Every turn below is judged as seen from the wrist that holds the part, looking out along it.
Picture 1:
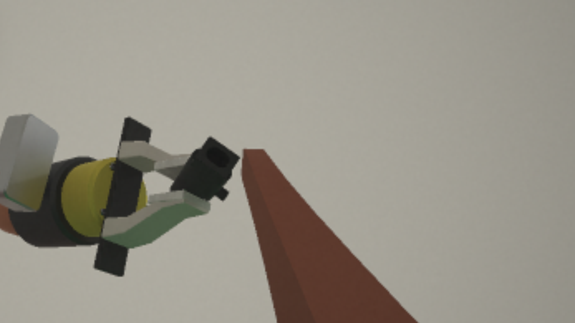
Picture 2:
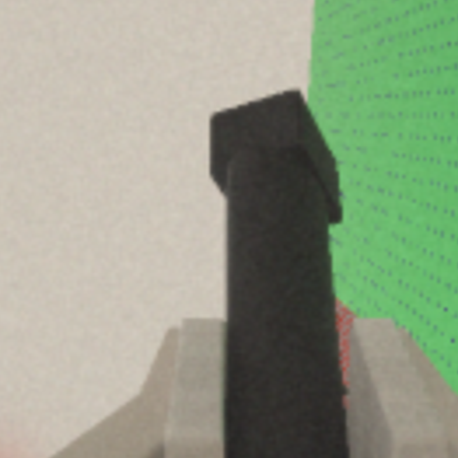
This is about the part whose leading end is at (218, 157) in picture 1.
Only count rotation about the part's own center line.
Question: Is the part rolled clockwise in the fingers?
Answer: No
